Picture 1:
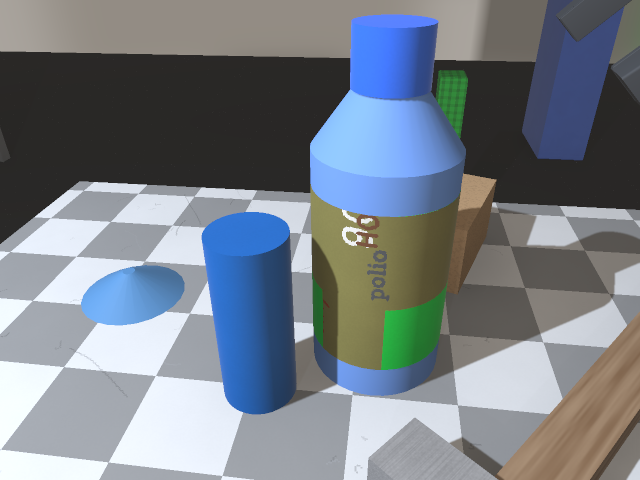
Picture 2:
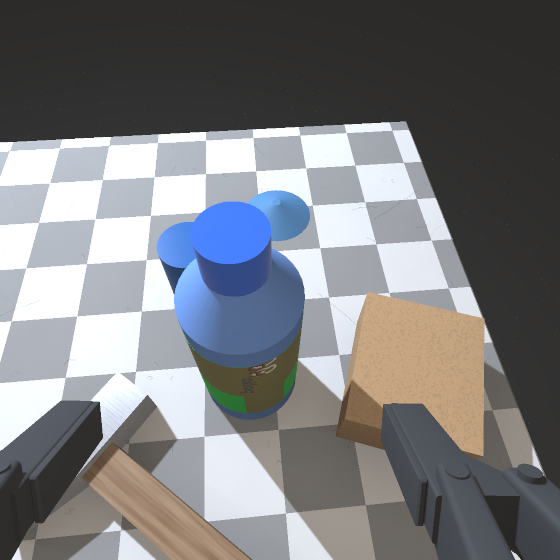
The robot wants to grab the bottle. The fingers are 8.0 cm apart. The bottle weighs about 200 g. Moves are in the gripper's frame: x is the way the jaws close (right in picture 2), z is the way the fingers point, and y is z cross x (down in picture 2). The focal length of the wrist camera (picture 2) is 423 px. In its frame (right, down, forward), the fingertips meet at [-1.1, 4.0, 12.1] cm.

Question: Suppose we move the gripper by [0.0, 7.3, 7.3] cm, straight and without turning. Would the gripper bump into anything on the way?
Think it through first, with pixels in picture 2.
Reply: Path of the gripper's tip: [242, 420] to [256, 474]
Height above the table: 13.4 cm to 3.0 cm
Nothing is in the way.
Answer: No

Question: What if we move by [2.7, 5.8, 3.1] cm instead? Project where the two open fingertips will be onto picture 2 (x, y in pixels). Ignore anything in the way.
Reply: [217, 512] and [423, 513]

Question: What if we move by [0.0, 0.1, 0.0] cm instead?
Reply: [102, 423] and [381, 425]

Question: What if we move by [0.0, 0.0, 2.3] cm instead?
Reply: [129, 382] and [365, 384]

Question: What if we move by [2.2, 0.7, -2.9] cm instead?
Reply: [148, 518] and [507, 520]

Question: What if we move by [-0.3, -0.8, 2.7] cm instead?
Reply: [124, 357] and [356, 358]

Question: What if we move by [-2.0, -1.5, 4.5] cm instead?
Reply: [94, 319] and [303, 321]

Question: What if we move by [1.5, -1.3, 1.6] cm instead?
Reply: [166, 355] and [418, 357]
